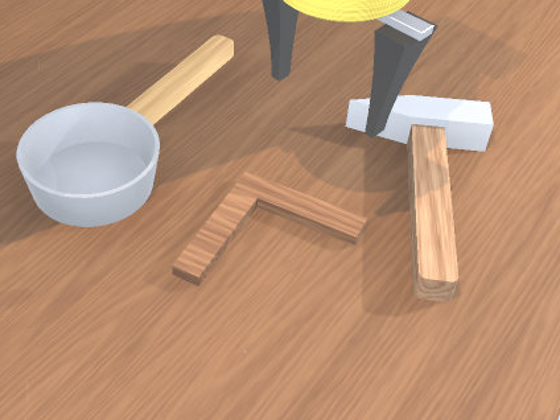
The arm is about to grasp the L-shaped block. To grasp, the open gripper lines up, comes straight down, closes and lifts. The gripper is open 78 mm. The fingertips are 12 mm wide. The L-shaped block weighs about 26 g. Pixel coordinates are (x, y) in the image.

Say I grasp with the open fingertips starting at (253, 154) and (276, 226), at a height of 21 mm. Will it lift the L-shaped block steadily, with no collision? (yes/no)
no
